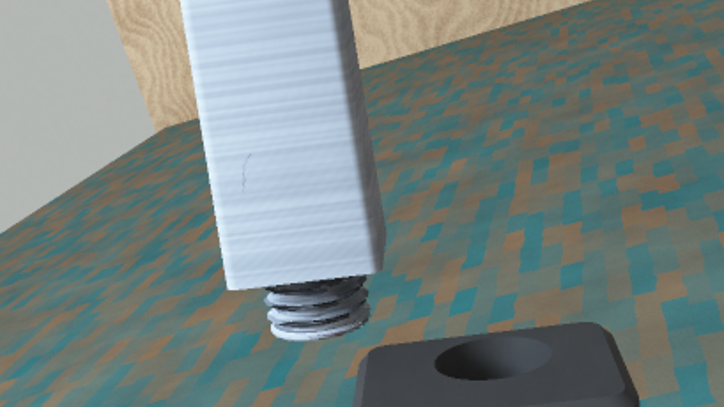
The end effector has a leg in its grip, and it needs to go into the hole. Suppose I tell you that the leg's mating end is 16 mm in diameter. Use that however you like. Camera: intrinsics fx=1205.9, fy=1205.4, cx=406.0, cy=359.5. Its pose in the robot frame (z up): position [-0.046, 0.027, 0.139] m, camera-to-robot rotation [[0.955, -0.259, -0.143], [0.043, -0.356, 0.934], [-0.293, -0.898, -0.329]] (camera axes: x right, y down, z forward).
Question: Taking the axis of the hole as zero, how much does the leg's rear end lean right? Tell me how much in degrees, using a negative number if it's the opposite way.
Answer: 0
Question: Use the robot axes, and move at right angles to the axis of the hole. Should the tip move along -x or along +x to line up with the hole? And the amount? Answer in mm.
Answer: 25 mm +x
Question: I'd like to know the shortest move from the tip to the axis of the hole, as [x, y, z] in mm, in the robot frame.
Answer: [25.4, -15.6, -4.3]
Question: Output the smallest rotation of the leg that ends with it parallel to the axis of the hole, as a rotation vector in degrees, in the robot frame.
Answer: [0, 0, 0]
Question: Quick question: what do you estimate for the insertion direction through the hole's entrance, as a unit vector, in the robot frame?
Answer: [-0.17, 0.00, -0.99]
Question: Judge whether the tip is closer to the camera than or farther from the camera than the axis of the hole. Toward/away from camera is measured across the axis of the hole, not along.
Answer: farther
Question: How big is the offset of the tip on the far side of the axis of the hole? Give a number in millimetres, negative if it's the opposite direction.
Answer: 18
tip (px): (321, 324)
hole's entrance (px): (492, 357)
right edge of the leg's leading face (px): (368, 317)
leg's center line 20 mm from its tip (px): (300, 197)
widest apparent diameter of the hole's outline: 118 px
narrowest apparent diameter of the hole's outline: 42 px
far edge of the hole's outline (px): (486, 338)
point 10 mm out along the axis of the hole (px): (485, 289)
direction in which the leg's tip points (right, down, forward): [0.13, 0.93, 0.35]
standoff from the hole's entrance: 2 mm
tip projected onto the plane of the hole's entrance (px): (323, 339)
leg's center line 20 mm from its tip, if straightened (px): (300, 197)
